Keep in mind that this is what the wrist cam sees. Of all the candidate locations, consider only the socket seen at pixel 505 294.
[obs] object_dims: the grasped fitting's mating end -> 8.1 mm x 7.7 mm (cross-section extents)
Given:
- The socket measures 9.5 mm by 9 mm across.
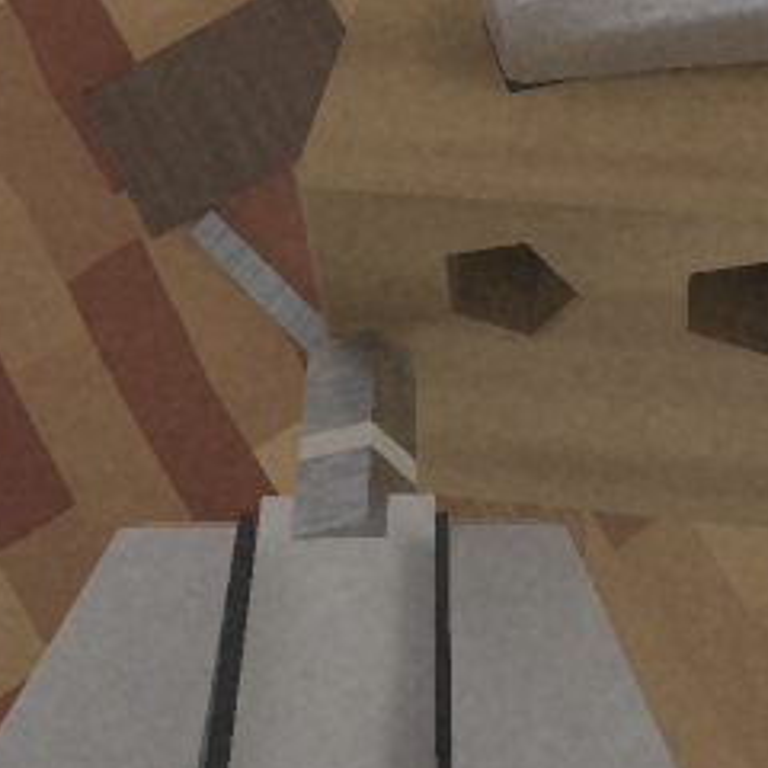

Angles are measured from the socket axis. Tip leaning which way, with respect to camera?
Away from the camera.
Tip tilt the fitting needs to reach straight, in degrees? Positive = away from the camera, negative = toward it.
-5°
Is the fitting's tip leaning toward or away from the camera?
It's leaning away from the camera.
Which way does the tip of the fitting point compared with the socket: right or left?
Left
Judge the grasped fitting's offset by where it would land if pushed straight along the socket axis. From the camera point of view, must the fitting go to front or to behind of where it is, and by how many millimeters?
To front, 10.2 mm
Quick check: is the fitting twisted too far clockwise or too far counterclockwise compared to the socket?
clockwise
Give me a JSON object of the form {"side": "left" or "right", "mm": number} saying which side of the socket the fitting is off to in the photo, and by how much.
{"side": "left", "mm": 9.1}
